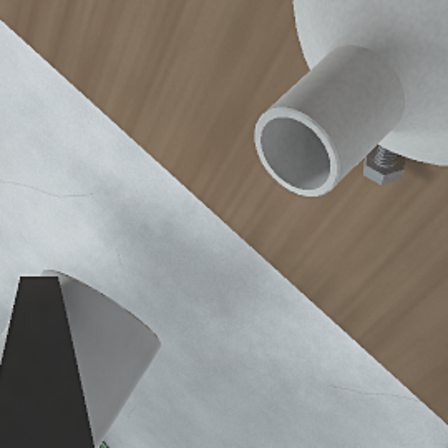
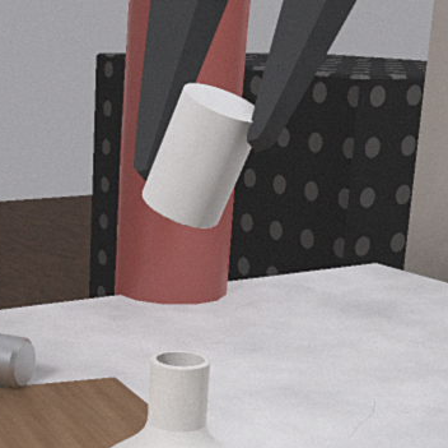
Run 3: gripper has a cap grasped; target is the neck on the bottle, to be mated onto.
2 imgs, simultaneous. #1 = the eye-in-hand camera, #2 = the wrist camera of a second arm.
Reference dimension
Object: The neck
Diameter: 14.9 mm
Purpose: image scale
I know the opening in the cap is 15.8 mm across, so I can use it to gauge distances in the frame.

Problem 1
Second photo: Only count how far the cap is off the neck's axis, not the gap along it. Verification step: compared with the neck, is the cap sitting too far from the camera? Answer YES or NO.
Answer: NO
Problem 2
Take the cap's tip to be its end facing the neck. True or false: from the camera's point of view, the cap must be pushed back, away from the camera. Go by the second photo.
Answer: True
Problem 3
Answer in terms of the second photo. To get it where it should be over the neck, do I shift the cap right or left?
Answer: right
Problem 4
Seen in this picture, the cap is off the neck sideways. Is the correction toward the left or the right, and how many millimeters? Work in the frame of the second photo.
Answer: Toward the right, 2.1 mm
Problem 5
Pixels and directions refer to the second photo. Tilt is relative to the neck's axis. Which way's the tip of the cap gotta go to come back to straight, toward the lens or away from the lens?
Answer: Toward
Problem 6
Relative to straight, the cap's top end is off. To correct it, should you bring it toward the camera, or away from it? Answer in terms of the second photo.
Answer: away
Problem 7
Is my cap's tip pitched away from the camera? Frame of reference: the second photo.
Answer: Yes.
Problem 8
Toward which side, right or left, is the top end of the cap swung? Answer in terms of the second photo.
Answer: right
